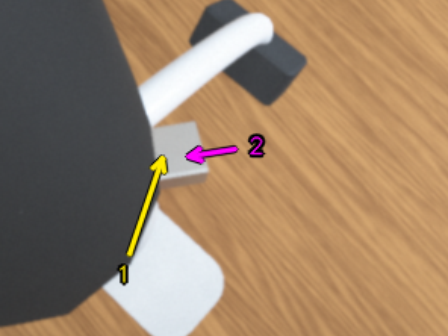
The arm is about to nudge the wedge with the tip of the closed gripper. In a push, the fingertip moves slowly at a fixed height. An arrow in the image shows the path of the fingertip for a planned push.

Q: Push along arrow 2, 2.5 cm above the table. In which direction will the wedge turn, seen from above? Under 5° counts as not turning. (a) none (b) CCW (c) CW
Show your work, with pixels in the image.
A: The push goes from (235, 149) to (188, 156).
In the image, it goes mostly left.
The center of mass is at (169, 161).
The push's line passes through the center of mass.
Pushing left, through the center of mass, slides it with almost no turn.
Answer: a
